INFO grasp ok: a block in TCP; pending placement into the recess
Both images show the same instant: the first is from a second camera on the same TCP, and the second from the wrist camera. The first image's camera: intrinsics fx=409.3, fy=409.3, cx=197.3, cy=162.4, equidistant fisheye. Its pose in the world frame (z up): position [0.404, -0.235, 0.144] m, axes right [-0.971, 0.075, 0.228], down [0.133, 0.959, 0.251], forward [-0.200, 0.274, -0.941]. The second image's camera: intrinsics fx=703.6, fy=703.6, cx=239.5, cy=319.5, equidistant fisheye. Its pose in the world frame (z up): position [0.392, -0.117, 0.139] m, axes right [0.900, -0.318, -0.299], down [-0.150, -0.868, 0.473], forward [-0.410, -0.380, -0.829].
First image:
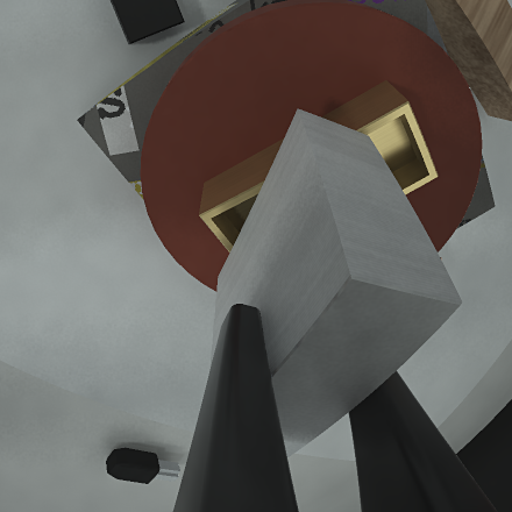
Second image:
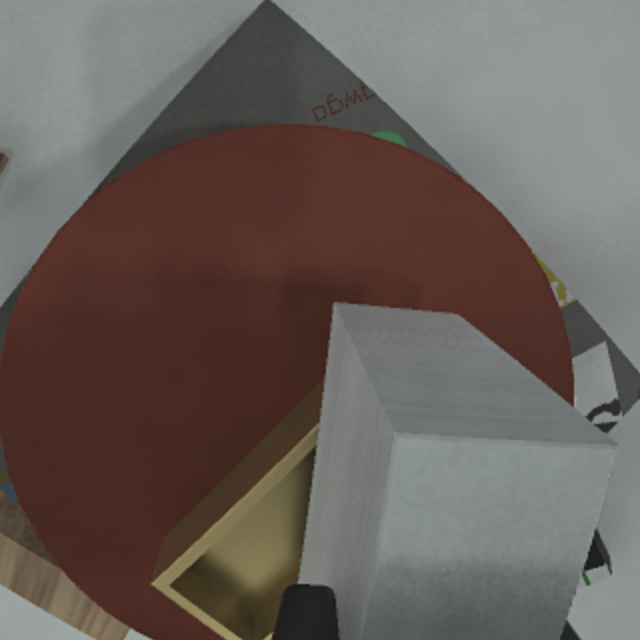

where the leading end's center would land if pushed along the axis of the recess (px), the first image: (287, 213)
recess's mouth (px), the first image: (322, 197)
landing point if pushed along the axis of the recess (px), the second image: (371, 477)
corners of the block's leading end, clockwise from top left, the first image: (297, 108), (368, 135), (277, 292), (218, 276)

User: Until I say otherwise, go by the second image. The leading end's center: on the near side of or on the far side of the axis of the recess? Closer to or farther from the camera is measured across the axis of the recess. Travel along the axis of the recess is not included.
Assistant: near side

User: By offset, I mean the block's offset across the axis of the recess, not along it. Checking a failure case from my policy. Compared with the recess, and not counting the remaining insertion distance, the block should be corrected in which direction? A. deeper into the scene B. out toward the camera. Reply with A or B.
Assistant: A

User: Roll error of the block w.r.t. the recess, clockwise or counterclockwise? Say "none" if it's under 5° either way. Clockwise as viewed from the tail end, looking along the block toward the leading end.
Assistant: counterclockwise

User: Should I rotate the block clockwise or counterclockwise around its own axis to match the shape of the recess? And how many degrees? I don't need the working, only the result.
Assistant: 37° clockwise
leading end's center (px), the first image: (287, 214)
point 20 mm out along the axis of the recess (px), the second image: (334, 580)

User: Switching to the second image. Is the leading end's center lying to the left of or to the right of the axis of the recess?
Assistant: right

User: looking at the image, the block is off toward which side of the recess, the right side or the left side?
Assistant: the right side
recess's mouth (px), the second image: (325, 516)
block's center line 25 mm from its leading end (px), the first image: (296, 278)
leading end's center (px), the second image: (371, 477)
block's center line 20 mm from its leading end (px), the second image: (390, 536)
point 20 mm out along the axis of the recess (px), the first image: (335, 245)
